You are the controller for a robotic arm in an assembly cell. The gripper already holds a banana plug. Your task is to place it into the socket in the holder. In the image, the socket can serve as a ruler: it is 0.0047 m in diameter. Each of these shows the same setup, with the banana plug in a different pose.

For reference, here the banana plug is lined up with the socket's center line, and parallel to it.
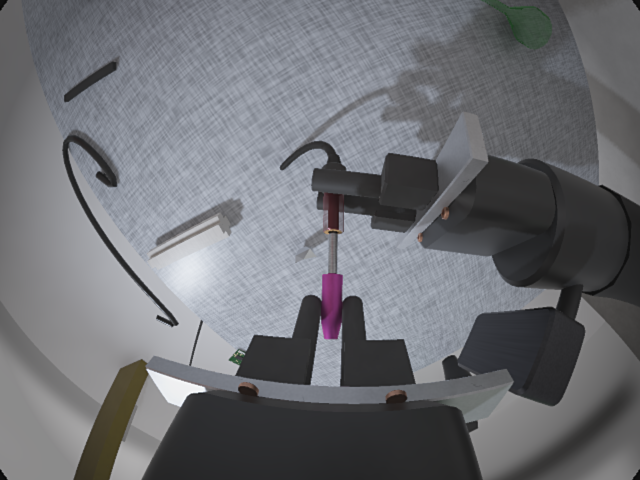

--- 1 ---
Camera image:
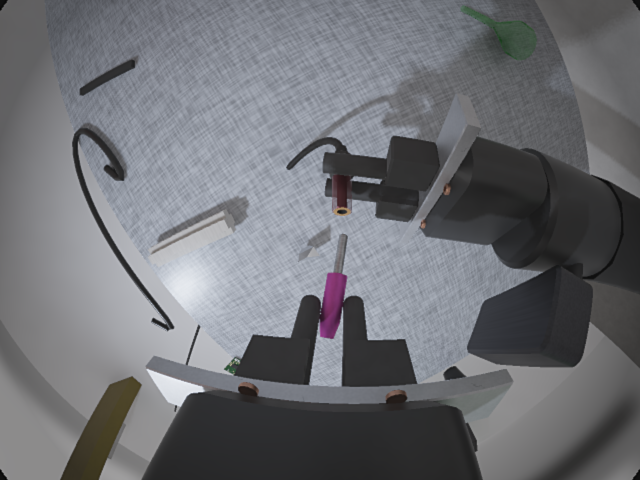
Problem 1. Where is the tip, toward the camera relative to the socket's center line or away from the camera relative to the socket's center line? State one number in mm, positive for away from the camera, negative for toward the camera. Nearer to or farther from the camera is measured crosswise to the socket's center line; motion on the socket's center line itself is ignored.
1.7
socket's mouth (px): [342, 211]
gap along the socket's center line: 10.5 mm

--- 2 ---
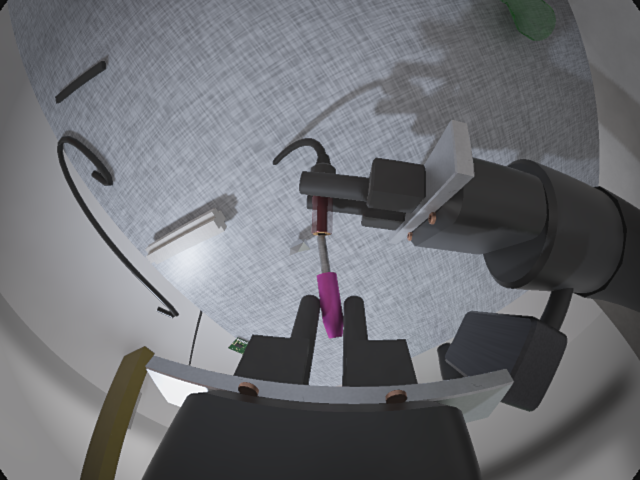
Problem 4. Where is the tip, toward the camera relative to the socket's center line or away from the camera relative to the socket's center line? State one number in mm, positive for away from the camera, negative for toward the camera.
1.3
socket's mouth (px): [321, 234]
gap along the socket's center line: 0.5 mm

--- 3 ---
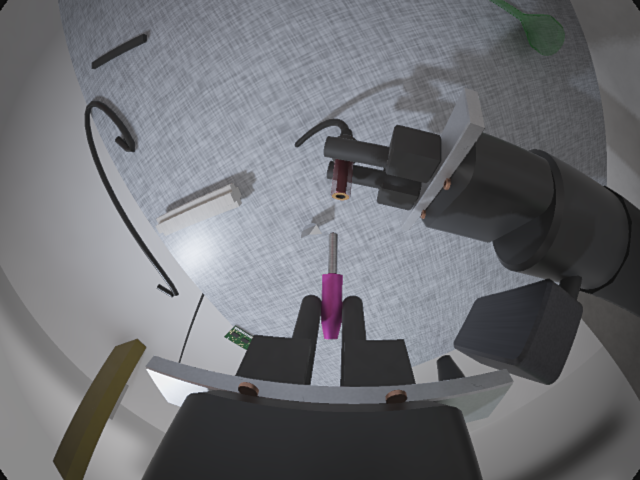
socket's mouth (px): [340, 196]
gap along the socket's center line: 17.6 mm

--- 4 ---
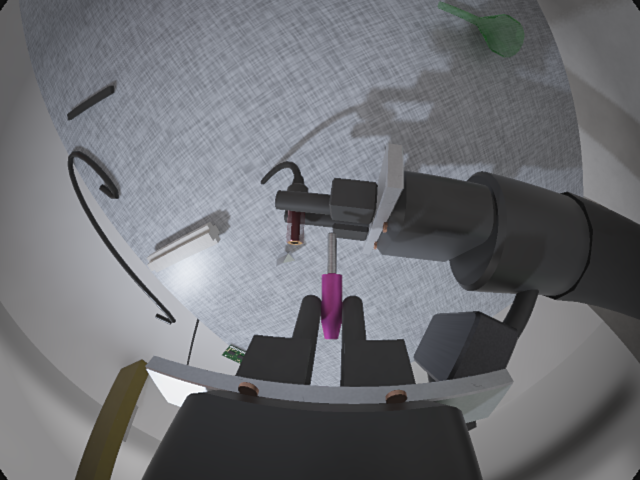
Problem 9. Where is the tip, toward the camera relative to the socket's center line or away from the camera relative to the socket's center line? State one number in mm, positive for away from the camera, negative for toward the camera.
-23.1
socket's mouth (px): [294, 242]
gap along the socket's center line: 1.1 mm
